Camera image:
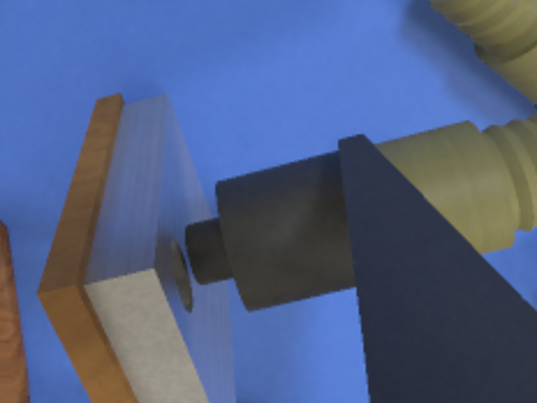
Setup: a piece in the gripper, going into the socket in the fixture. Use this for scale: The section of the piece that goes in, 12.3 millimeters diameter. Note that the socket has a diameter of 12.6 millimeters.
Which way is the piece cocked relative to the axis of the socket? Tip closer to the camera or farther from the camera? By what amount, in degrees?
0 degrees
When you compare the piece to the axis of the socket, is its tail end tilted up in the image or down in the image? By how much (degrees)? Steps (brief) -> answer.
Tip at [193, 255]
50 mm back along its center line: [440, 194]
If it were straight, that would be at [440, 194]
The difference has a component of 0.0 px up in the image
At about 5.36 px/mm, that's 0.0 / 5.36 = 0.0 mm
Its tail end leans asin(0.0 / 50) = 0° that way
Answer: 0 degrees
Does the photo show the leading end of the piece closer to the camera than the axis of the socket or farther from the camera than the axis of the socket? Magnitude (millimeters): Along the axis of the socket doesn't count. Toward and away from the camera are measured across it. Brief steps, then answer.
Tip at [193, 255], socket at [182, 276]
Gap along the axis ≈ 1.5 mm
Pushed straight in, it lands at [186, 256]
Its miss has a component of 8.0 px farther from the camera
Scale that way ≈ 1.02 px/mm
Offset = 8.0 / 1.02 = 7.8 mm
Answer: farther, 7.8 mm
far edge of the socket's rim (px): [188, 274]
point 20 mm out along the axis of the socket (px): [284, 251]
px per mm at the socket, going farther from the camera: 1.1
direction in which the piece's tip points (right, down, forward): [-0.96, 0.27, 0.12]
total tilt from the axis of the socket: 0 degrees
